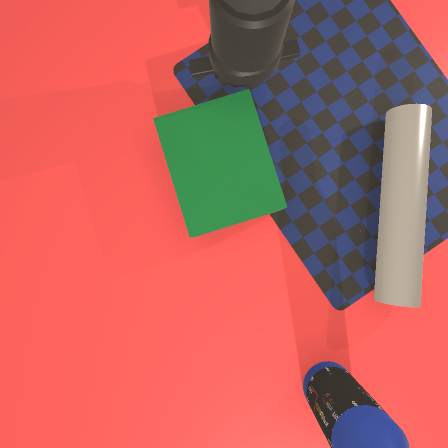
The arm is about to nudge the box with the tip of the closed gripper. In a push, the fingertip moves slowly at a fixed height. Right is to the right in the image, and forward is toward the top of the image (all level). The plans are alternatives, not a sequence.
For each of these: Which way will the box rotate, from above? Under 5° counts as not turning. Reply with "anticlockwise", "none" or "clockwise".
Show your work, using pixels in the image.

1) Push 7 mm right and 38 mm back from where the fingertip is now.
Center of mass: (220, 167)
Path: (241, 82) to (248, 117)
Looking along the push, its line passes 41 mm left of the center of mass.
Pushing on the left turns it clockwise.
Answer: clockwise

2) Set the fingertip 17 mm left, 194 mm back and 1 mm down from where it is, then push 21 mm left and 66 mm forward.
Center of mass: (220, 167)
Path: (225, 264) to (206, 201)
Looking along the push, its line passes 24 mm left of the center of mass.
Pushing on the left turns it clockwise.
Answer: clockwise

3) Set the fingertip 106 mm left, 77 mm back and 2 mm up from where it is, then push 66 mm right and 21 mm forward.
Center of mass: (220, 167)
Path: (141, 153) to (204, 133)
Looking along the push, its line passes 41 mm left of the center of mass.
Pushing on the left turns it clockwise.
Answer: clockwise

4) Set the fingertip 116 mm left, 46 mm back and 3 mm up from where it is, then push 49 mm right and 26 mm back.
Center of mass: (220, 167)
Path: (131, 124) to (178, 147)
Looking along the push, its line passes 1 mm right of the center of mass.
The fingertip meets that side 45° from head-on, so it slides along it, and the force ends up left of the center of mass.
That turns it clockwise.
Answer: clockwise

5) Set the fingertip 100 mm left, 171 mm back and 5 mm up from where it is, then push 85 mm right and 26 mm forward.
Center of mass: (220, 167)
Path: (145, 242) to (227, 216)
Looking along the push, its line passes 50 mm right of the center of mass.
Pushing on the right turns it counterclockwise.
Answer: anticlockwise
